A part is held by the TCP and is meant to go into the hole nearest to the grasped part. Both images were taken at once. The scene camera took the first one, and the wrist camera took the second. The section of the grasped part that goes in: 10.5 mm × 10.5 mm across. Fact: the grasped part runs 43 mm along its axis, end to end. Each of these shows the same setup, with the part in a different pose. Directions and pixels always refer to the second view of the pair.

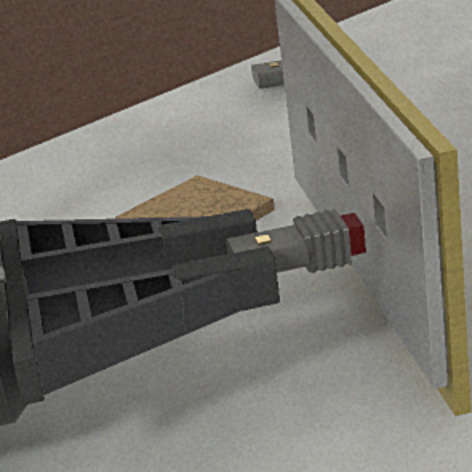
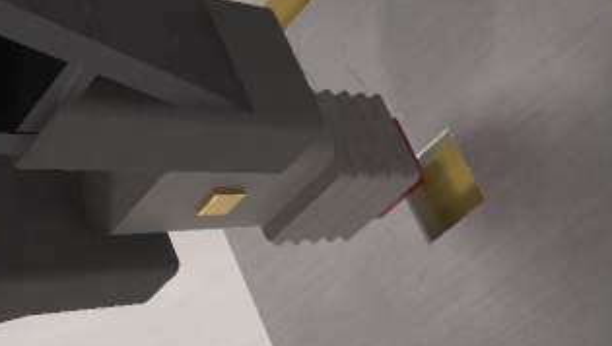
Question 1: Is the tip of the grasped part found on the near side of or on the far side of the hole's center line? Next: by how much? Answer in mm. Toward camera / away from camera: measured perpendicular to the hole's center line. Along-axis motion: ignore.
Far side, 3 mm
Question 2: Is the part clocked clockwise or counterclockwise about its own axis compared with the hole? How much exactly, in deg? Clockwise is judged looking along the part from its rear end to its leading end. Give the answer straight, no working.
0°
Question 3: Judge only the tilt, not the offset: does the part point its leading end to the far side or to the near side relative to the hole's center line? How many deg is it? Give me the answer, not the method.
0°
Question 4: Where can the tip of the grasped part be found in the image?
(391, 168)
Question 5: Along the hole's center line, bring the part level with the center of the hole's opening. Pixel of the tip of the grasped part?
(423, 169)
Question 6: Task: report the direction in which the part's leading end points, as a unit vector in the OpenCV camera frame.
[0.62, -0.03, 0.79]

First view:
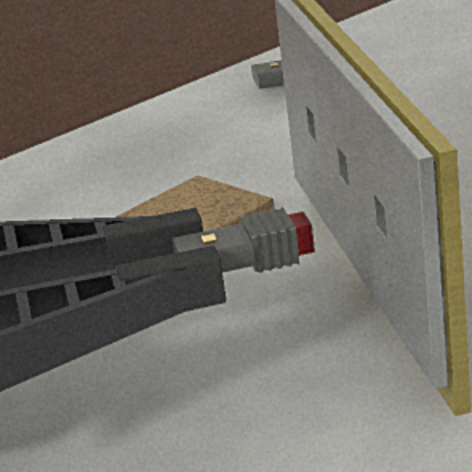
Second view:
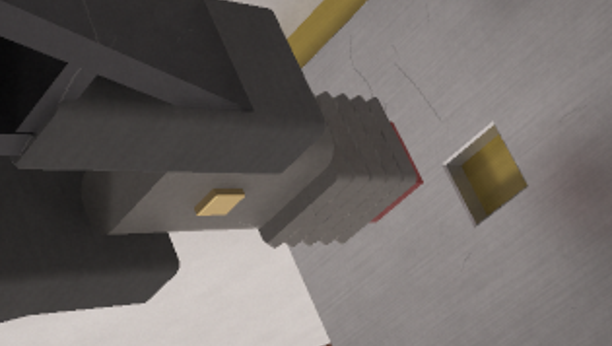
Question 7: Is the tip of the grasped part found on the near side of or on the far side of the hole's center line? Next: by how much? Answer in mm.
0 mm
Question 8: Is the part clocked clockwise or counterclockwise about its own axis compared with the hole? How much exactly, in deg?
0°
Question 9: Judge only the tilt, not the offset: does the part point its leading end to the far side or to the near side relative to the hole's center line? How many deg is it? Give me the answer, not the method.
0°
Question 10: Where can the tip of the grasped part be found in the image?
(387, 172)
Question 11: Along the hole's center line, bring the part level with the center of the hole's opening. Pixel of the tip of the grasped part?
(483, 174)
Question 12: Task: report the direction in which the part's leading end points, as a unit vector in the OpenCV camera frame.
[0.60, -0.02, 0.80]

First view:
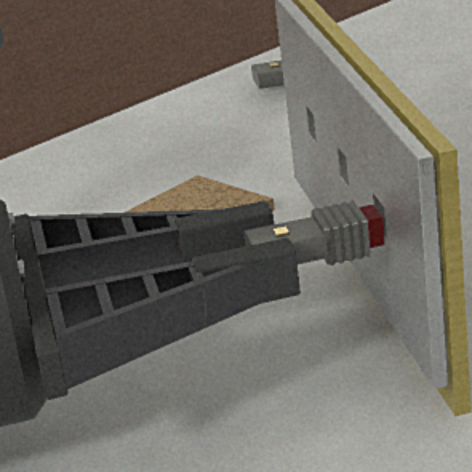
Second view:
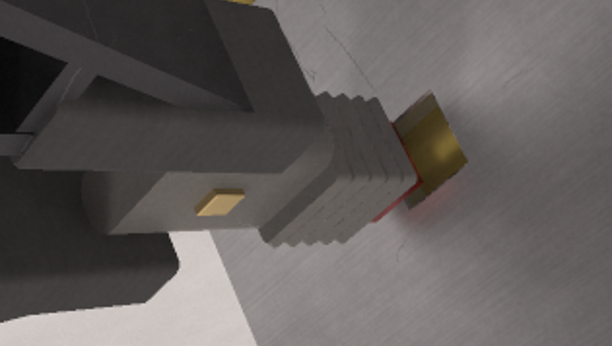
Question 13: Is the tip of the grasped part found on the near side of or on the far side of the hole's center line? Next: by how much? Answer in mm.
Far side, 4 mm
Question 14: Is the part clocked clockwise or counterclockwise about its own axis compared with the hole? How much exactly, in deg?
0°
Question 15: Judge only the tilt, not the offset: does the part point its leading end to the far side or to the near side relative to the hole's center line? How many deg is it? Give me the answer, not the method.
0°
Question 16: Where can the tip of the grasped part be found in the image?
(387, 172)
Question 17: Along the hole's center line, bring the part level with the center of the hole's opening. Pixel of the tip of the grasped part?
(395, 172)
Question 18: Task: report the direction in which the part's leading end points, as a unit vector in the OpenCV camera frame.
[0.60, -0.02, 0.80]

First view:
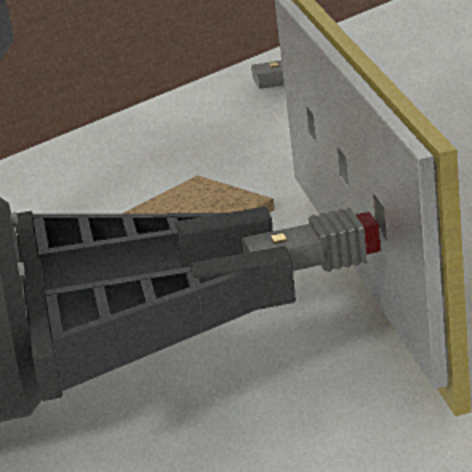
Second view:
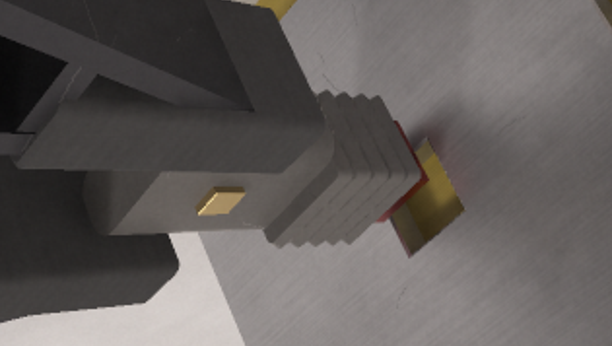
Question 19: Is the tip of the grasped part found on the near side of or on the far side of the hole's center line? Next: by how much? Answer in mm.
Far side, 3 mm
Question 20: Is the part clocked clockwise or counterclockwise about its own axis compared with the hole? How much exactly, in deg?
Counterclockwise, 1°
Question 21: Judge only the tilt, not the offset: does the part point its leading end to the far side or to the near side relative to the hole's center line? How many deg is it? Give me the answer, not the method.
0°
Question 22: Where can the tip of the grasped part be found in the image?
(393, 171)
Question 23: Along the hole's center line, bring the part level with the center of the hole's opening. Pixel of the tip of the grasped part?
(402, 172)
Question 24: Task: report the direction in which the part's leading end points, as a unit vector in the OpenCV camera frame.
[0.62, -0.02, 0.78]
